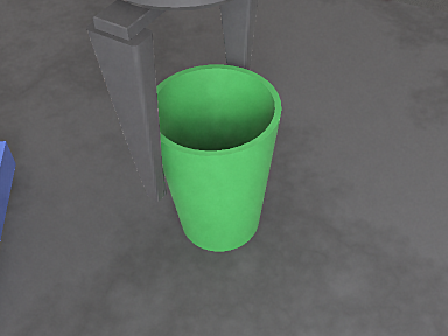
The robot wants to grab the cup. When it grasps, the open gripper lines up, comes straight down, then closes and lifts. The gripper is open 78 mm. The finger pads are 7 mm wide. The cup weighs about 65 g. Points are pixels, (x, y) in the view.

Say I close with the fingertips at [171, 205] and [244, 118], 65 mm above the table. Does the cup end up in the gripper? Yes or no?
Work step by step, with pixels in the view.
Way in: a finger hits the cup at [240, 70].
Answer: No
